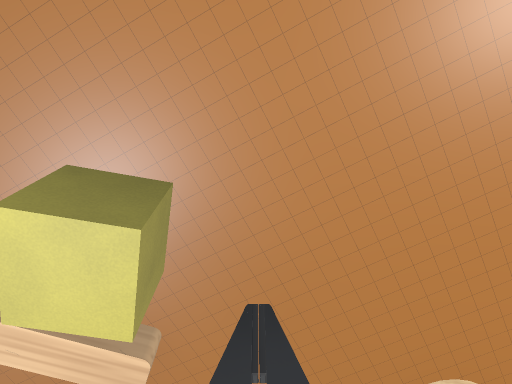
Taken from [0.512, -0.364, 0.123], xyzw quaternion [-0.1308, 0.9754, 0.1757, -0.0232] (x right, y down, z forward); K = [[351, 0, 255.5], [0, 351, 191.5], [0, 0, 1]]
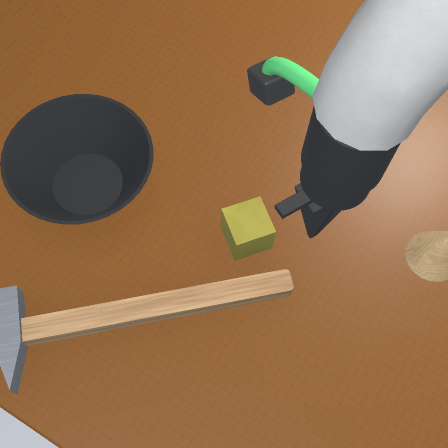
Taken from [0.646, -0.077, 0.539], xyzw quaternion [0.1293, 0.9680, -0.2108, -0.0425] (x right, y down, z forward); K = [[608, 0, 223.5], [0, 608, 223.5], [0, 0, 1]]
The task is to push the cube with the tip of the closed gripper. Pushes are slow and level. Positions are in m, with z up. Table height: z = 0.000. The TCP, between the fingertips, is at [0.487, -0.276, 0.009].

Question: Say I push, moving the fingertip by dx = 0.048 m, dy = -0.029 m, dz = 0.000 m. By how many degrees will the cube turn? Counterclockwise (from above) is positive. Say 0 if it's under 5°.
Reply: 19

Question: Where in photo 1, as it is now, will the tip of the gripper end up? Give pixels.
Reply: [149, 213]
